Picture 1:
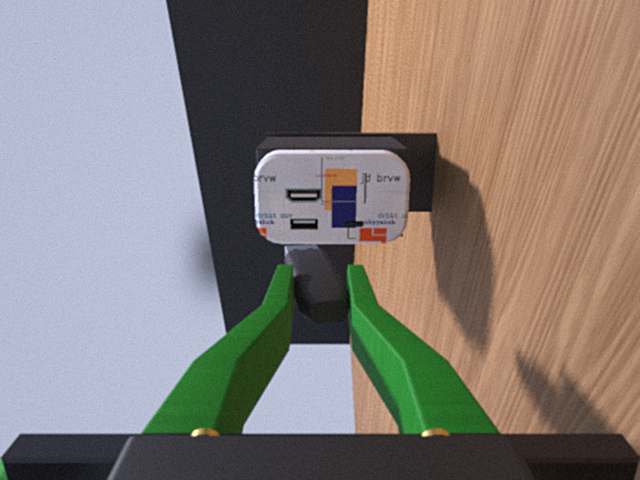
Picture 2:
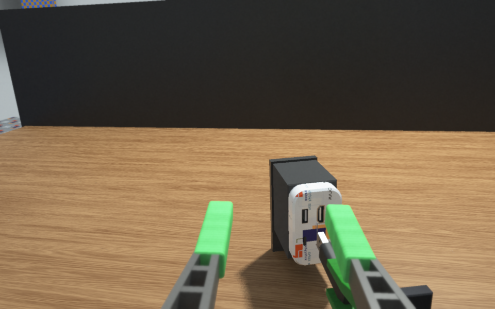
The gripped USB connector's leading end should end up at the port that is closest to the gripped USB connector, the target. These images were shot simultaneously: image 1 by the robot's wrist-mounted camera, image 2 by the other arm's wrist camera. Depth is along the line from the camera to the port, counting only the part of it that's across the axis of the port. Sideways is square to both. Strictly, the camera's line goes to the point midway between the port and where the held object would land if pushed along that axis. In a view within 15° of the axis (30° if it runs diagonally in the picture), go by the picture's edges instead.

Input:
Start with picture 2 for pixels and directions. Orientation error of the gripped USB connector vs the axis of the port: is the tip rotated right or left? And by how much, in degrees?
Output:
right, 6°

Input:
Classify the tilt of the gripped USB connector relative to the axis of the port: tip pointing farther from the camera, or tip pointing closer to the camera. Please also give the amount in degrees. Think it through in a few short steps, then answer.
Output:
If it were straight, the gripped USB connector would be seen about 35° from end-on
It's seen about 45° from end-on
Its rear end leans 45 - 35 = 10° farther from the camera, so its tip points closer to the camera
So: closer, 10°

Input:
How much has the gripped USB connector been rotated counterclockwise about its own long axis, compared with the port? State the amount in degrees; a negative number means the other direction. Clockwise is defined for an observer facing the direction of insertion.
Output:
0
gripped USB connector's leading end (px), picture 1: (300, 250)
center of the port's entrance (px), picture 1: (304, 224)
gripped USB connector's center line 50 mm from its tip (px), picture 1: (326, 306)
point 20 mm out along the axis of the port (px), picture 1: (302, 237)
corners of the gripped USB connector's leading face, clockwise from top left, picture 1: (284, 245), (316, 243), (316, 255), (285, 256)
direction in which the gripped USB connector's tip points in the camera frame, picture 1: [-0.19, -0.29, 0.94]
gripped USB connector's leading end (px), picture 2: (319, 238)
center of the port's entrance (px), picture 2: (304, 216)
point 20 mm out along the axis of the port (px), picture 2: (312, 228)
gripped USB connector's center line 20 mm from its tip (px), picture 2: (329, 258)
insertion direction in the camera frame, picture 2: [-0.16, -0.30, 0.94]
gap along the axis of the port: 36.0 mm
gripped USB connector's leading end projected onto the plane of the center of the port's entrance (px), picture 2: (304, 216)
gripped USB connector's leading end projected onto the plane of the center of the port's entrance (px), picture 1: (304, 224)
